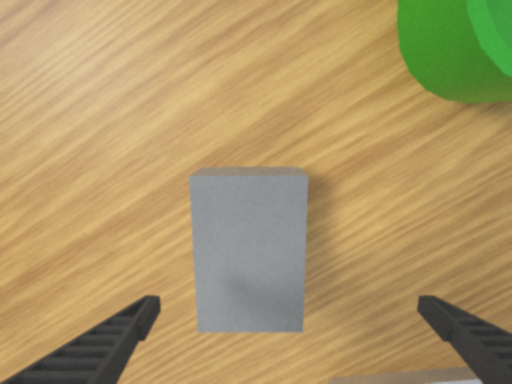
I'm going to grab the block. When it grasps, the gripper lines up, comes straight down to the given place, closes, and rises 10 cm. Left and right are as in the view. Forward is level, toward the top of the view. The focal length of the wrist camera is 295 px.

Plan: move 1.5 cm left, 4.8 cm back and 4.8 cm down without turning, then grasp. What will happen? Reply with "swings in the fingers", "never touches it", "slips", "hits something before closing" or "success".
never touches it
